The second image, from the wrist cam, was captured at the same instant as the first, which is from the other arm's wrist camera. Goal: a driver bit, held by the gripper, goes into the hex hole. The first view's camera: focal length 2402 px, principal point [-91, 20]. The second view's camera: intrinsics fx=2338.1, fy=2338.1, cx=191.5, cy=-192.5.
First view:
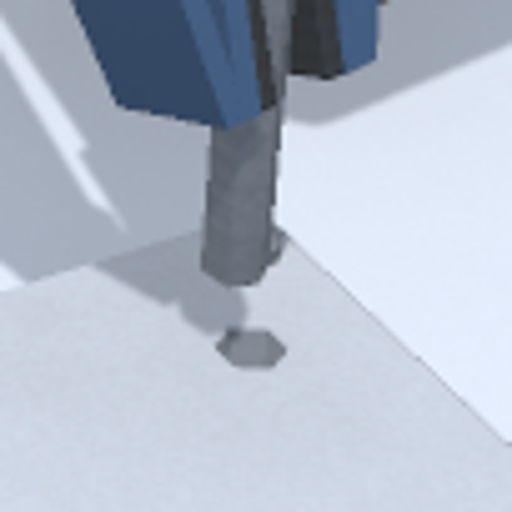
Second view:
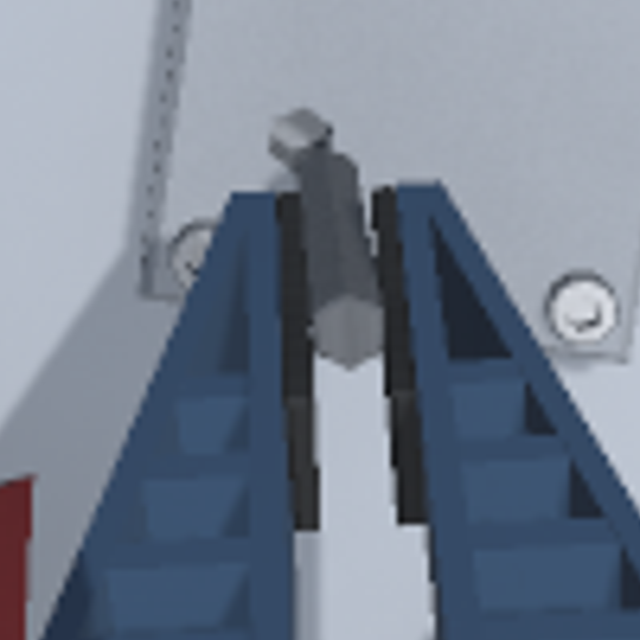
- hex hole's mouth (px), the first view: [251, 346]
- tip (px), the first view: [234, 269]
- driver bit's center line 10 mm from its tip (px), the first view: [243, 170]
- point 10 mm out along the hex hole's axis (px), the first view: [260, 251]
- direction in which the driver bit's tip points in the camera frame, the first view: [0.00, 0.85, 0.52]
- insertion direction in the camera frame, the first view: [0.00, 0.85, 0.52]
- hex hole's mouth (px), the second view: [300, 141]
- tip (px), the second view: [327, 177]
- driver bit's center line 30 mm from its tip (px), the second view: [344, 302]
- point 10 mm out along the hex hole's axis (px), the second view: [304, 175]
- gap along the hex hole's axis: 8.5 mm
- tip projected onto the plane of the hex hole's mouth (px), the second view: [323, 148]
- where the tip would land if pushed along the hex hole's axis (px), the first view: [227, 350]
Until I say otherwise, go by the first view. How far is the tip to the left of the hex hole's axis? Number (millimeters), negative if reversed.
1.9
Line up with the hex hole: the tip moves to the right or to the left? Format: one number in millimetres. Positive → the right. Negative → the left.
1.9
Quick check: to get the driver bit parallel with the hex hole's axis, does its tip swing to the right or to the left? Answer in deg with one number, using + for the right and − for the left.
0
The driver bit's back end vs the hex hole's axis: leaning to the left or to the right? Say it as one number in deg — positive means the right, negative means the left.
0
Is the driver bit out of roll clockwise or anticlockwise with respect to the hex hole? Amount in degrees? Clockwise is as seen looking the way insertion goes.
anticlockwise, 12 degrees
